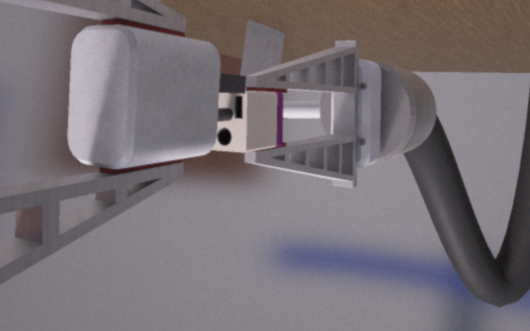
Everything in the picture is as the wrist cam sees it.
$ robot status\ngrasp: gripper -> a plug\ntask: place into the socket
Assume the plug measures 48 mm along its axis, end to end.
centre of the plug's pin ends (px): (229, 98)
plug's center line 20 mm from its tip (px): (186, 97)
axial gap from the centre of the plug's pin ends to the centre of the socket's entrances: 1 mm
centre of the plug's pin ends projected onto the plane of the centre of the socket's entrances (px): (231, 98)
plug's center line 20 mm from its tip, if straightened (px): (186, 97)
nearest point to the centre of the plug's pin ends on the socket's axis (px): (223, 120)
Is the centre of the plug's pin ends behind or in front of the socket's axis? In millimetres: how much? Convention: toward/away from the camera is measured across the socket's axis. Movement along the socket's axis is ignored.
in front, 3 mm
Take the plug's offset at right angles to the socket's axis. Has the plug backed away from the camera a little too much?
No
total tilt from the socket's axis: 0°
